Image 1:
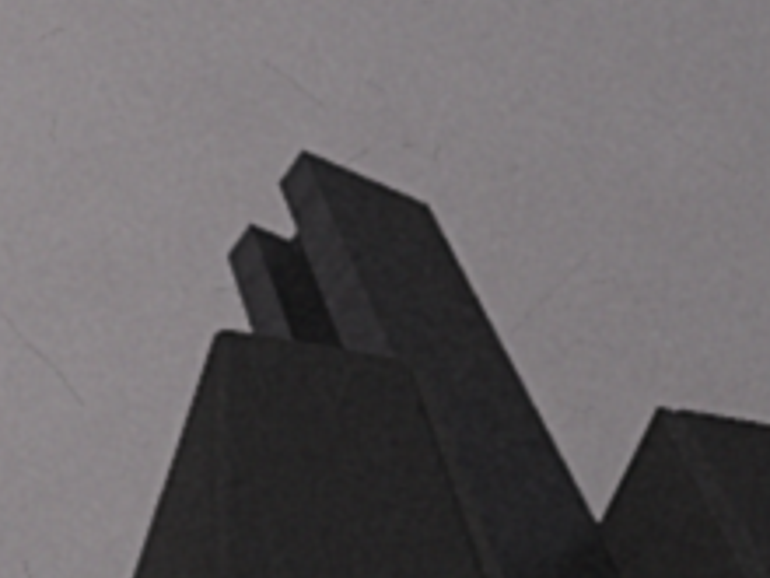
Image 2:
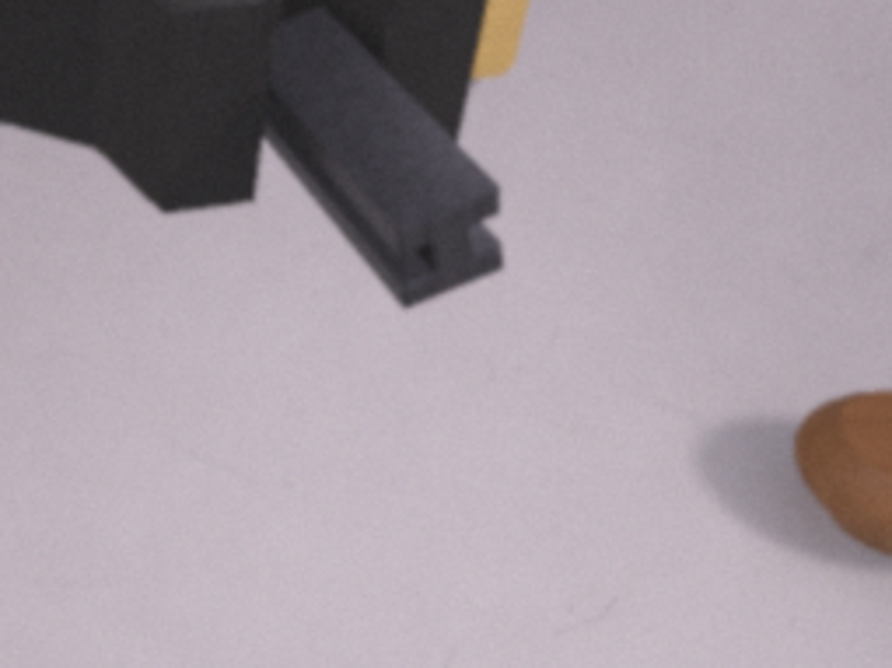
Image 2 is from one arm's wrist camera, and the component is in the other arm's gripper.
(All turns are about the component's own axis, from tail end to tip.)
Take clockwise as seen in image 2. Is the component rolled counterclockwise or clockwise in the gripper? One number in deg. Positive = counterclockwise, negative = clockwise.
+17
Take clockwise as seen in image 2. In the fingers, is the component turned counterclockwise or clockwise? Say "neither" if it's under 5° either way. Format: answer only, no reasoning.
counterclockwise
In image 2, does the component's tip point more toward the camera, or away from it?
toward
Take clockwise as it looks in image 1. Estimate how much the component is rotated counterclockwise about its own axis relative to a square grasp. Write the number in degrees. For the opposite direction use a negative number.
-17
